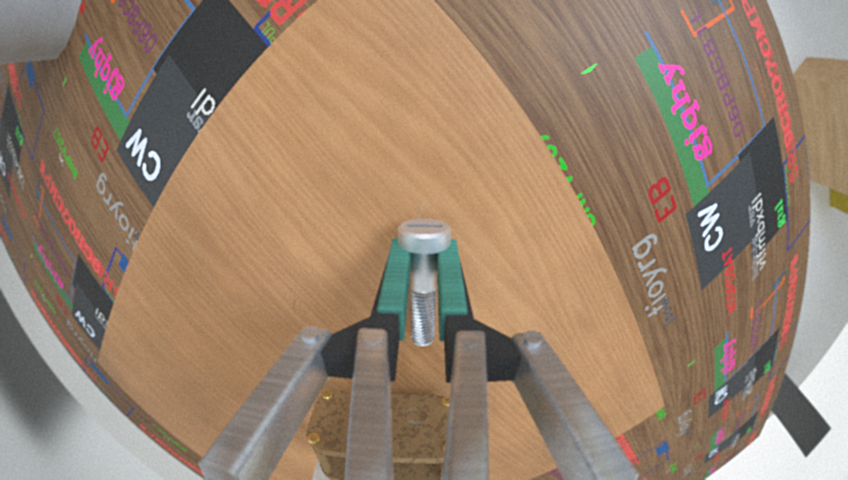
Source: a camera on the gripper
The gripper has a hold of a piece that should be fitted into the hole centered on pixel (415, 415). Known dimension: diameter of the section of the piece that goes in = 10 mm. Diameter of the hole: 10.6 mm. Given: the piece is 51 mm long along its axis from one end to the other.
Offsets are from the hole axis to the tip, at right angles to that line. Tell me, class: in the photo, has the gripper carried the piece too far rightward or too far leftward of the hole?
It has carried it too far rightward.
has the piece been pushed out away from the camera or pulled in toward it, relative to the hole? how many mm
pushed out away from the camera, 9.8 mm
